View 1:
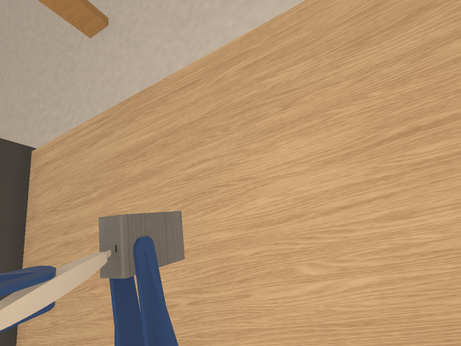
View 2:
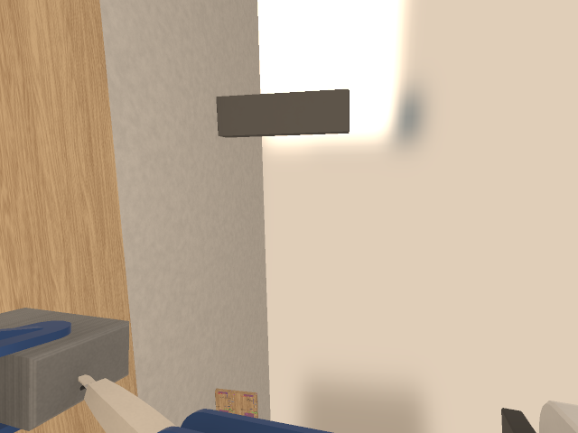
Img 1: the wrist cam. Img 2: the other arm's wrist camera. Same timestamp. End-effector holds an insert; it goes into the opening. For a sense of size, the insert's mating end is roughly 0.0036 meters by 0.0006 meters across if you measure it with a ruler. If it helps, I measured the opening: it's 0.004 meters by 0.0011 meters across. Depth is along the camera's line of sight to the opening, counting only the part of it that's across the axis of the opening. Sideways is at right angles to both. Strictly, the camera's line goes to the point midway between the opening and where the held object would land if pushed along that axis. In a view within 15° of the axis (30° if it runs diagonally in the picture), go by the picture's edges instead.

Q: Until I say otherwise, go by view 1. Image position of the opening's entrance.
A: (115, 248)

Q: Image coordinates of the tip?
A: (110, 252)

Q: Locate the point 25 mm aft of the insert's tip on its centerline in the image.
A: (78, 271)

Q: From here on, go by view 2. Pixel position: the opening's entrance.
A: (86, 385)

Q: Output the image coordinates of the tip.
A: (81, 376)

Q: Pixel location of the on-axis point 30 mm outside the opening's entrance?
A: (168, 403)

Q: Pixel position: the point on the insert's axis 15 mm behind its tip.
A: (111, 403)

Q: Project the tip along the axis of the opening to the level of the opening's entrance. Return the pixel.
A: (81, 376)

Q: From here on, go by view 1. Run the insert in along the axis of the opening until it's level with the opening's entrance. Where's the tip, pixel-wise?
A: (111, 252)

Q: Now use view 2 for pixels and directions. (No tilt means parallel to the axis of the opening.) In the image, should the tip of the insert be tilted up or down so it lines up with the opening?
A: down

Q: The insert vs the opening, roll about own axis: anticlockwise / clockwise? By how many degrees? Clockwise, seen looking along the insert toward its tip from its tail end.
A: 4° clockwise

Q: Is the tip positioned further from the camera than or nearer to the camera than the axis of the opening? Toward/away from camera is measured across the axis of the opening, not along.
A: nearer

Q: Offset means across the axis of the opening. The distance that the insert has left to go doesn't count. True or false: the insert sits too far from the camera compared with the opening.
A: False

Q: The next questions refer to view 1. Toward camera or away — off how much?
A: 3.9 mm away from the camera.

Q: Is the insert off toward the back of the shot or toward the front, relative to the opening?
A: Toward the back
